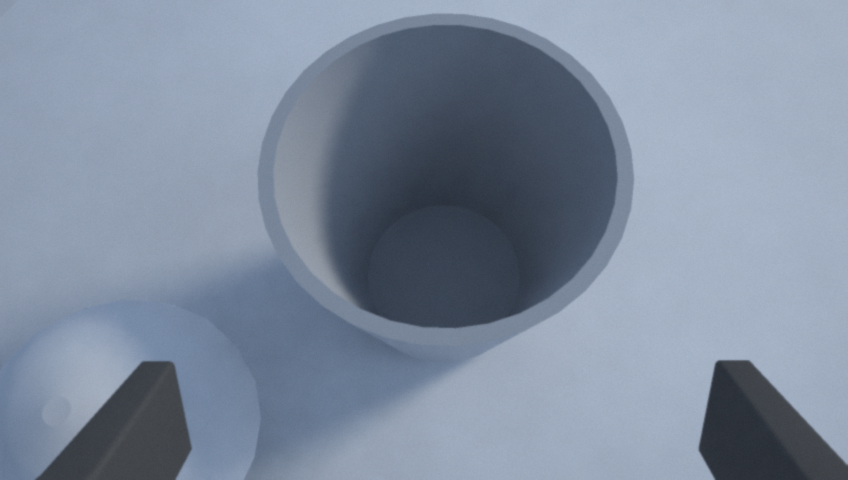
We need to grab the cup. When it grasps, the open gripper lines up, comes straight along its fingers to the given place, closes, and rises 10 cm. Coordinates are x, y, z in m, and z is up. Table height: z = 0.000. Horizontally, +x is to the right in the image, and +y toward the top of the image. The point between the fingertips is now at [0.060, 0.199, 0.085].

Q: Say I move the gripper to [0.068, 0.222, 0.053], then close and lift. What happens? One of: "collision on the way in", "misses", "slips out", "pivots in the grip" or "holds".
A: slips out

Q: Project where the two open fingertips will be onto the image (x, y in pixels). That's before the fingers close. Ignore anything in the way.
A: [278, 325] and [668, 323]

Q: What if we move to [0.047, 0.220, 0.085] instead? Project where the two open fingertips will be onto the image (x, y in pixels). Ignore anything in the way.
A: [132, 298] and [617, 296]

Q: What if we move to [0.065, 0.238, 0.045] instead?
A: [282, 277] and [640, 275]
